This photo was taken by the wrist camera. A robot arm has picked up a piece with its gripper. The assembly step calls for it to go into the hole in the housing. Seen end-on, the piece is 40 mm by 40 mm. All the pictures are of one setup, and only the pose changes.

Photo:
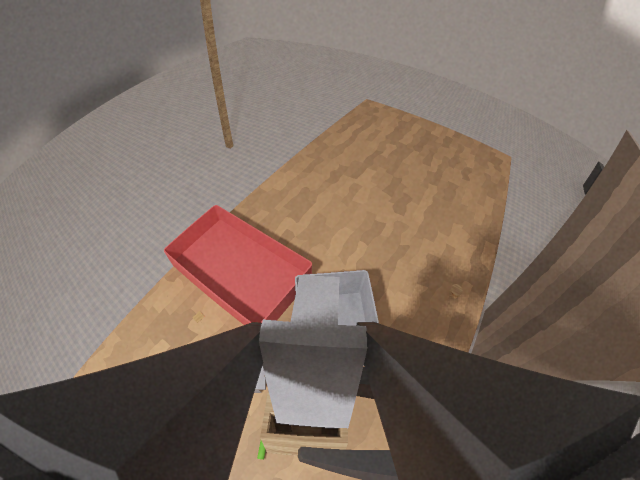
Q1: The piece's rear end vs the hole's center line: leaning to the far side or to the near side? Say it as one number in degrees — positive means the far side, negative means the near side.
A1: 0
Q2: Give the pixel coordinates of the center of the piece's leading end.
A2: [315, 396]
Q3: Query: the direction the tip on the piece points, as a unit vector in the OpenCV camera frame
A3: [0.00, 0.84, 0.54]
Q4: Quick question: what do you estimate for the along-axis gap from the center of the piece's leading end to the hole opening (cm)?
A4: 0.81

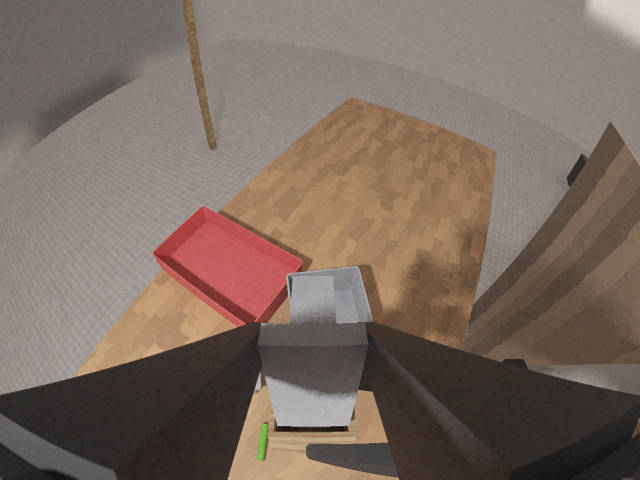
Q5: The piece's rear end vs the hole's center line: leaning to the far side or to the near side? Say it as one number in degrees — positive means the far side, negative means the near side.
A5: 0
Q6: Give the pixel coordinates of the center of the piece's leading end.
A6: [313, 396]
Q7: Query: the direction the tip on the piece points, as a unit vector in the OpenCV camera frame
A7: [0.00, 0.84, 0.54]
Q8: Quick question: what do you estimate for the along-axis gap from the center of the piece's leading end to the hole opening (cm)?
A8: 0.40

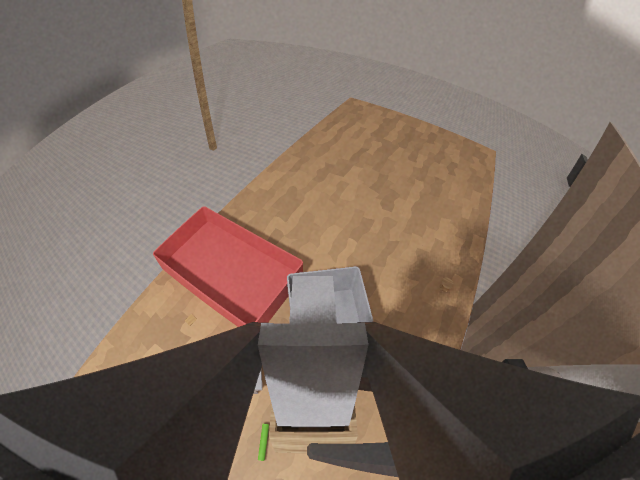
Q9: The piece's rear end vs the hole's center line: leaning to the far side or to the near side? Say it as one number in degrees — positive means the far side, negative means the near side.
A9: 0
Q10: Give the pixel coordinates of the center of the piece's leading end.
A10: [313, 396]
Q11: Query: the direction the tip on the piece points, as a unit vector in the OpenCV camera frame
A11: [0.00, 0.84, 0.54]
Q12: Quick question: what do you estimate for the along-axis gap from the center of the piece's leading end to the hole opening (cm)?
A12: 0.51

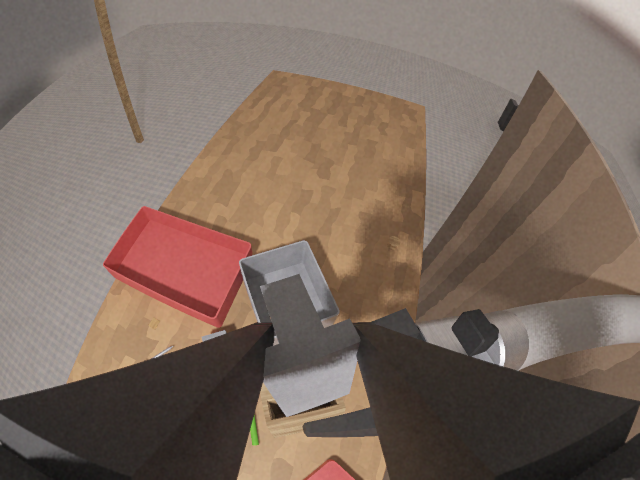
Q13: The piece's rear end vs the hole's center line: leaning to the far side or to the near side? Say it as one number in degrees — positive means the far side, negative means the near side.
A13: -7
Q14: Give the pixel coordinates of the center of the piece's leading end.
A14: [306, 377]
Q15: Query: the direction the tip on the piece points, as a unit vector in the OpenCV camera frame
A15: [0.05, 0.70, 0.72]
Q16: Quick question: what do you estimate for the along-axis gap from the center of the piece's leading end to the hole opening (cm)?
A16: 1.16

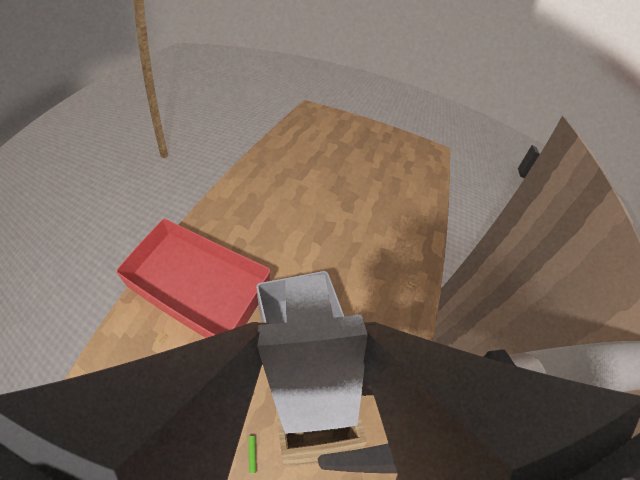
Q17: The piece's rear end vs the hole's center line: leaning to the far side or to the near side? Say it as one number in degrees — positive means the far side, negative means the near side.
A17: +2
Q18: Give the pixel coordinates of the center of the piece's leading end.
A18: [317, 400]
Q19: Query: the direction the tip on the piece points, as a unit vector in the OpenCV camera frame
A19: [0.06, 0.87, 0.49]
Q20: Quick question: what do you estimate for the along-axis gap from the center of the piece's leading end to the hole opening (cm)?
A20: 1.26

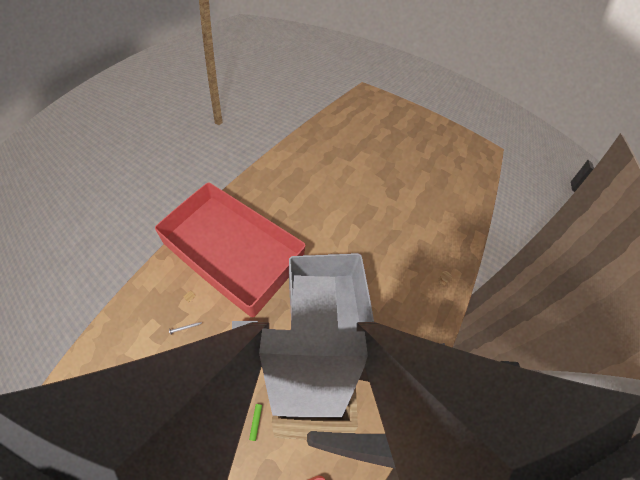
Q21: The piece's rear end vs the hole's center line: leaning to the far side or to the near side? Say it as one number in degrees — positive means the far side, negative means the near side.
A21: -3
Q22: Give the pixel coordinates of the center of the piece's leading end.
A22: [307, 386]
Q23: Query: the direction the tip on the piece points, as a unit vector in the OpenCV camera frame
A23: [-0.05, 0.77, 0.64]
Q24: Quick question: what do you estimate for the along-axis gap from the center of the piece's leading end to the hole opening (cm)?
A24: 0.42

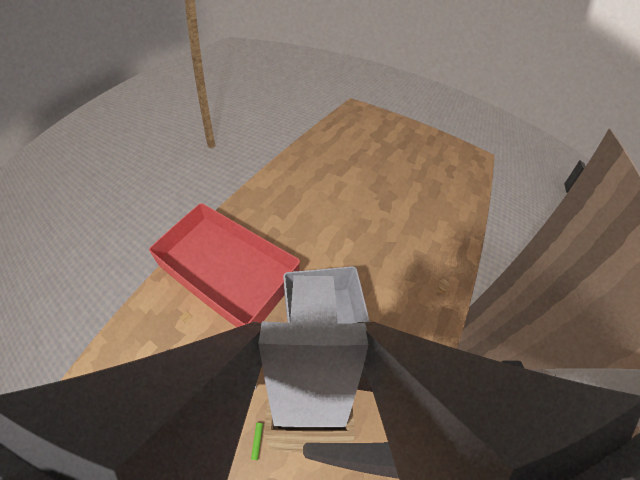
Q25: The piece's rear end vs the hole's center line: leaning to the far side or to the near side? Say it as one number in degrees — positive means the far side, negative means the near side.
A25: 0
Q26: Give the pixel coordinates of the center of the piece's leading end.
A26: [310, 397]
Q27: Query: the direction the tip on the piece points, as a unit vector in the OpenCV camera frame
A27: [-0.02, 0.85, 0.53]
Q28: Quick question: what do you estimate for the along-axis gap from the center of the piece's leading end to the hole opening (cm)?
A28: 0.21
